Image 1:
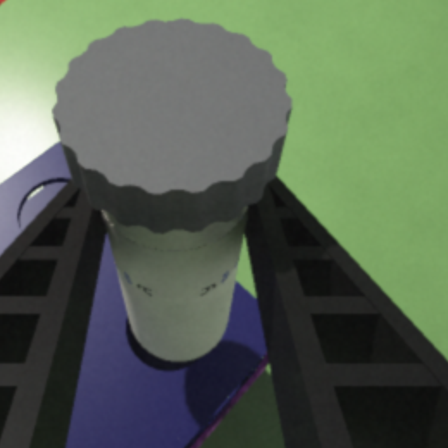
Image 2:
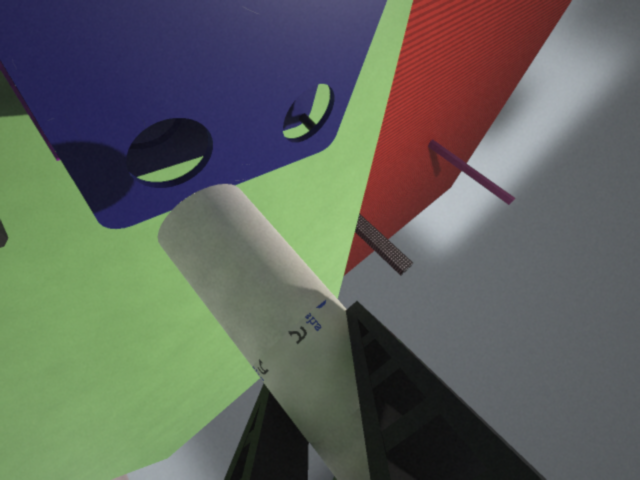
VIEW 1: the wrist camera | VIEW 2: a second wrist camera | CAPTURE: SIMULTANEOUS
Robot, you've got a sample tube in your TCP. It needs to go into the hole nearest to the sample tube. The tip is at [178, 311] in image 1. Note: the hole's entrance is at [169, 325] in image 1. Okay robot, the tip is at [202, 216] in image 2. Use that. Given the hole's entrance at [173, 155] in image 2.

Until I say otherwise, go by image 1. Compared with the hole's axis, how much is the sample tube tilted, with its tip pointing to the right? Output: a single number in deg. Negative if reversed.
+0.9
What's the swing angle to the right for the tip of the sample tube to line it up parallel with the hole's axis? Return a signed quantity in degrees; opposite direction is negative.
-0.9
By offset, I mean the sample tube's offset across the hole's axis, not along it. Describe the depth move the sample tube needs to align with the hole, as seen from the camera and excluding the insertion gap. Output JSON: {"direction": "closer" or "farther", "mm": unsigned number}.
{"direction": "farther", "mm": 3}
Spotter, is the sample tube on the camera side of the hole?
Yes
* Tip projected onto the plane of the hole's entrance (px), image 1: [178, 335]
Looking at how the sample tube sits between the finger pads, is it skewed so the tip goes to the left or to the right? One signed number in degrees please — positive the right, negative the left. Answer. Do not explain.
+1.0
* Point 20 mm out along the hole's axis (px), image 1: [168, 305]
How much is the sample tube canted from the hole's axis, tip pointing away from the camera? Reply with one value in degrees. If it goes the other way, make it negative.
-3.4
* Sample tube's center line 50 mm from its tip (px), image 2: [313, 351]
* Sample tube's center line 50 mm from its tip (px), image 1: [175, 220]
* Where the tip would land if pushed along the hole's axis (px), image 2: [159, 159]
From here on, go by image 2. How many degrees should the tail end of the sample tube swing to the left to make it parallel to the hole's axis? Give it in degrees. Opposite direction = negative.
+2.4
